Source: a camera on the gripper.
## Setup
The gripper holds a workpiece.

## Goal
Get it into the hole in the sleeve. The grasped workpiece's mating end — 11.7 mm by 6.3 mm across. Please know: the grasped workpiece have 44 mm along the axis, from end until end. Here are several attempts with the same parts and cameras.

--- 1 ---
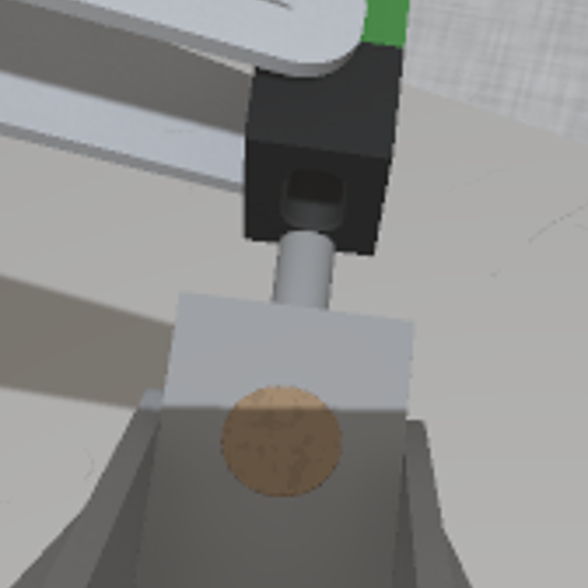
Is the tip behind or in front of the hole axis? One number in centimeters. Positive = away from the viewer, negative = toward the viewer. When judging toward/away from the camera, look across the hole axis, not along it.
0.0
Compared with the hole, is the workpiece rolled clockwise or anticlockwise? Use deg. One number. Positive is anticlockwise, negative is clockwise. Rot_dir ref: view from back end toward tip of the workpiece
0
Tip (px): [306, 257]
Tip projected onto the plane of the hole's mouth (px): [313, 201]
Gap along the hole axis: 0.7 cm

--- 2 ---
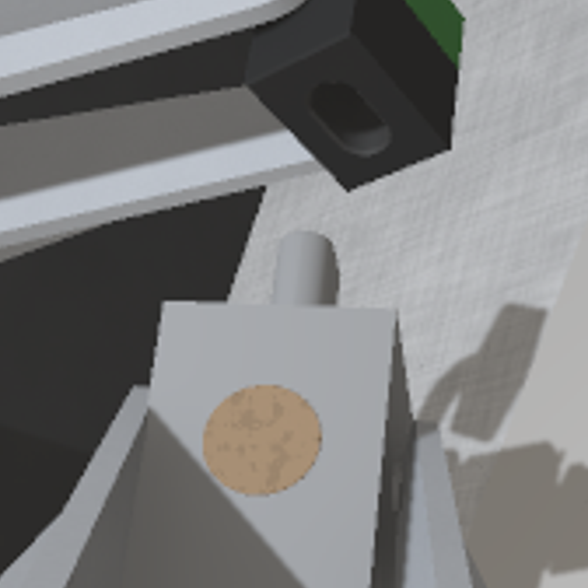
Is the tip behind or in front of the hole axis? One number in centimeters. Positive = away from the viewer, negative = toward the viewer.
-0.2
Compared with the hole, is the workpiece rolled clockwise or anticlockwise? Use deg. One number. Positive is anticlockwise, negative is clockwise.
-31
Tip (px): [310, 257]
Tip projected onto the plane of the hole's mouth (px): [335, 105]
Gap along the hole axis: 2.4 cm

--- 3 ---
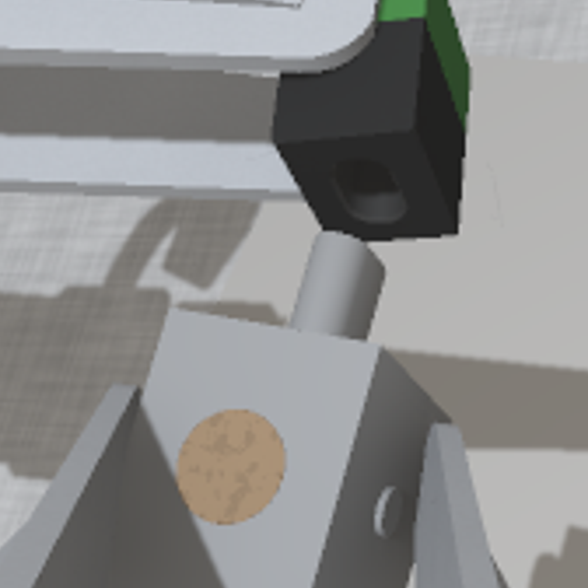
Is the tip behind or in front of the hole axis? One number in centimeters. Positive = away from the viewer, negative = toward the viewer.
-0.3
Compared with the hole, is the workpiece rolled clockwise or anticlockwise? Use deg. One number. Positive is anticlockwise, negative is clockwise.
+1
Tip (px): [352, 252]
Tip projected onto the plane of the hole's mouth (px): [360, 177]
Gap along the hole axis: 1.0 cm

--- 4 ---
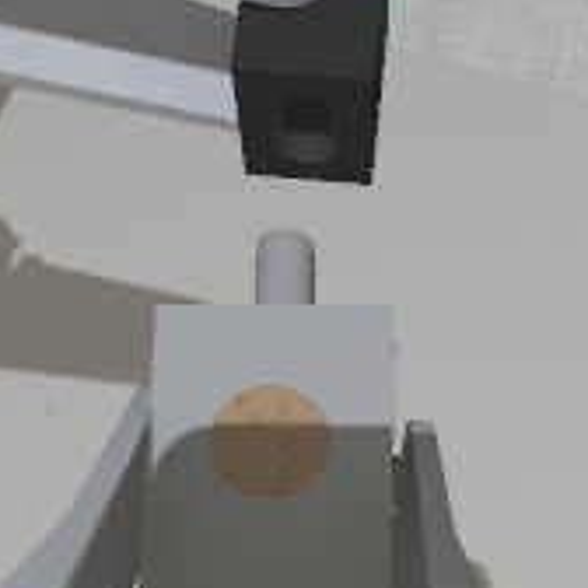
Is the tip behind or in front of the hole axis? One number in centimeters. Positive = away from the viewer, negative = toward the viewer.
-0.2
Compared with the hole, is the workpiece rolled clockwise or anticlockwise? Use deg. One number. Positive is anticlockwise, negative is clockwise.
+1
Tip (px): [287, 255]
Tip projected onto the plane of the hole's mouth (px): [304, 119]
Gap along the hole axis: 1.8 cm

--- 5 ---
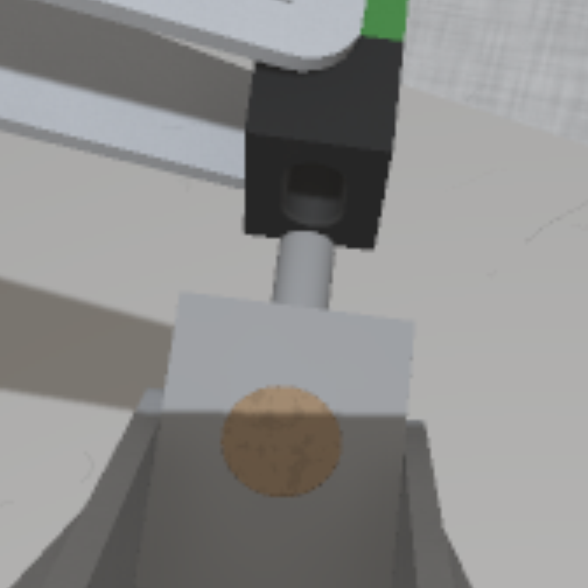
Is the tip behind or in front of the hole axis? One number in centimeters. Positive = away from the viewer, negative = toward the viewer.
0.0
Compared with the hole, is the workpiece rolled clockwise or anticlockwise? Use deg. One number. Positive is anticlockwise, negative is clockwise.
0
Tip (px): [306, 257]
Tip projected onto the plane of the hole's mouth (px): [313, 195]
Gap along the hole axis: 0.8 cm

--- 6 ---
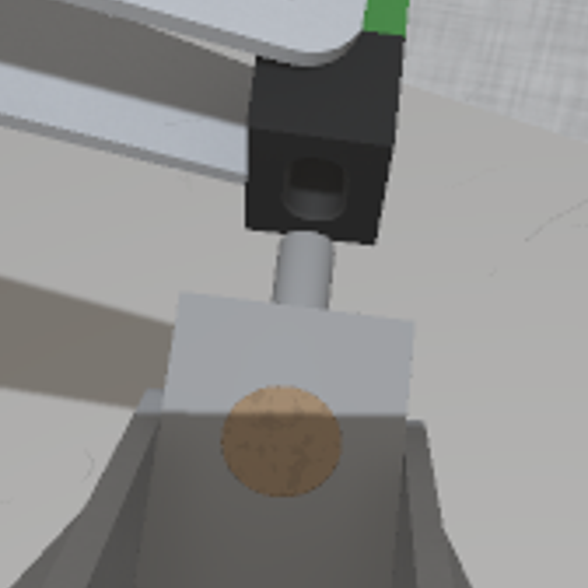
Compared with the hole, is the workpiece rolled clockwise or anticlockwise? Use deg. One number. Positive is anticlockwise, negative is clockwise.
0
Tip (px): [306, 257]
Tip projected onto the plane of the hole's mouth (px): [314, 190]
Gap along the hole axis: 0.9 cm

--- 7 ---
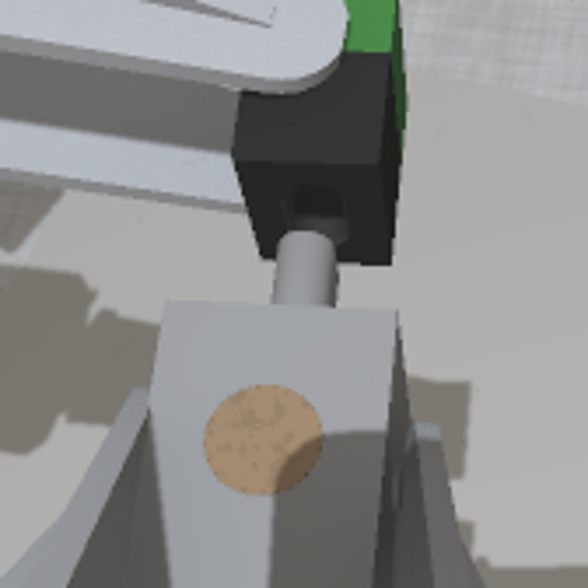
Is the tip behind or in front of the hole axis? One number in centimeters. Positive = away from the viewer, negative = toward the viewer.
0.0
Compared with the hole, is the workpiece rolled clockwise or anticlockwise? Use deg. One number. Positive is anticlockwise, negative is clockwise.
0
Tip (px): [310, 257]
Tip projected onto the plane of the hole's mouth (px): [315, 216]
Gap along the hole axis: 0.5 cm

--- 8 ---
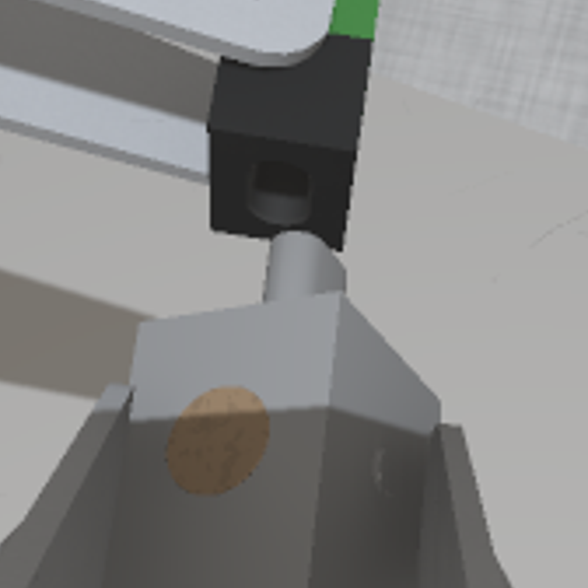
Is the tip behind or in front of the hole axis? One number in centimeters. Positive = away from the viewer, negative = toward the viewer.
+0.1
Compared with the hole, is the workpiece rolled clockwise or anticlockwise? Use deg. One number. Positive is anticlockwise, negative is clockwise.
+30
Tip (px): [309, 257]
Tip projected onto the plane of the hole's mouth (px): [317, 208]
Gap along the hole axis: 0.6 cm
